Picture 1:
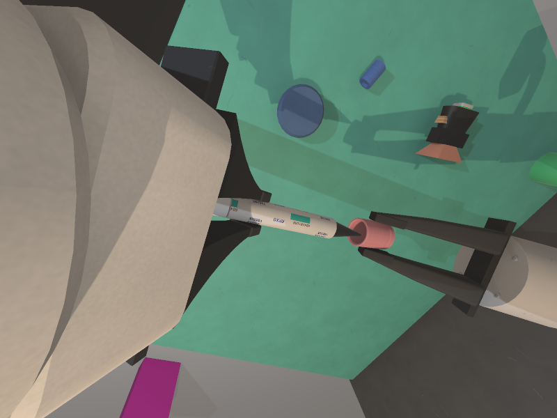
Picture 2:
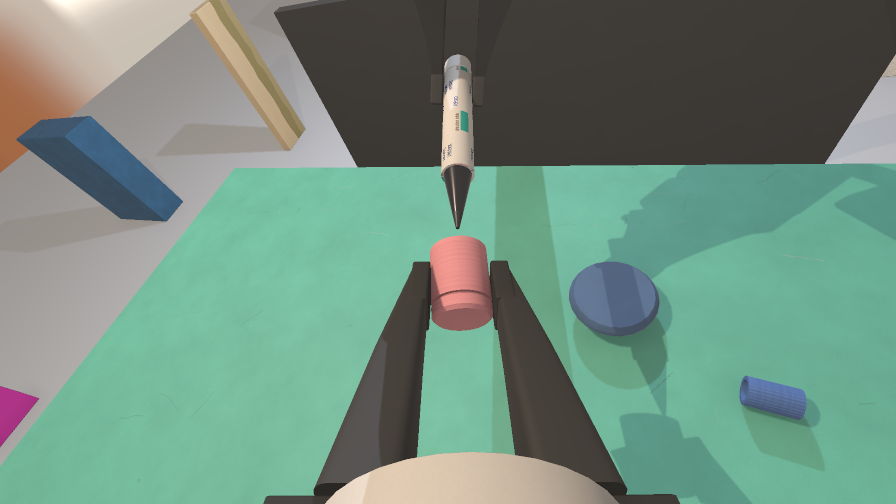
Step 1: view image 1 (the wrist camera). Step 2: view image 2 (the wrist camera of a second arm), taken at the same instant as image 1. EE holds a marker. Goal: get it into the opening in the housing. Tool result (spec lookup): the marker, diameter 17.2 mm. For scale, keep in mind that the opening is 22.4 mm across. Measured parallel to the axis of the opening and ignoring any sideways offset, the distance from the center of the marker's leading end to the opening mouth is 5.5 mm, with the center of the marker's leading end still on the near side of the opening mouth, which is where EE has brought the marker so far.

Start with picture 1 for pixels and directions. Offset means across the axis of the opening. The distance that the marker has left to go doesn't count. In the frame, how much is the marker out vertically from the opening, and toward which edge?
2 mm, toward the bottom edge

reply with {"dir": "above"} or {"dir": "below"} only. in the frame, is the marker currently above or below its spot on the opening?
{"dir": "below"}

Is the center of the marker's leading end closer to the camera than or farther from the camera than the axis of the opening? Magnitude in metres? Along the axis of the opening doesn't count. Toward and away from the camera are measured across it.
0.011 m closer

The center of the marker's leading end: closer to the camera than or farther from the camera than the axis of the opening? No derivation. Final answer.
closer

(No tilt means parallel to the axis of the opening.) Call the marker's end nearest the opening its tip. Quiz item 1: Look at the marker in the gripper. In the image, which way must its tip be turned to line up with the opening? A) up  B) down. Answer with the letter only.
A

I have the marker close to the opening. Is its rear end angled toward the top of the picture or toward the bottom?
Top
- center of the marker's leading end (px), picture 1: (360, 235)
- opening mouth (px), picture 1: (356, 231)
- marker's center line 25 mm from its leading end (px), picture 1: (338, 230)
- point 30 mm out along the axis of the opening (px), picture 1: (330, 227)
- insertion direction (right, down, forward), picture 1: [0.92, 0.16, 0.36]
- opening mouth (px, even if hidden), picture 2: (458, 251)
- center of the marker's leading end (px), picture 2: (457, 228)
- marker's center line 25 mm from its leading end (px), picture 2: (457, 188)
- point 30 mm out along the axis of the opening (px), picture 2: (454, 203)
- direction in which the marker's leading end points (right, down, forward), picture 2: [-0.01, 0.83, -0.55]
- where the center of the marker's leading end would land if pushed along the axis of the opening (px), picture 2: (458, 237)
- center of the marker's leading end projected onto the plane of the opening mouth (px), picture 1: (365, 235)
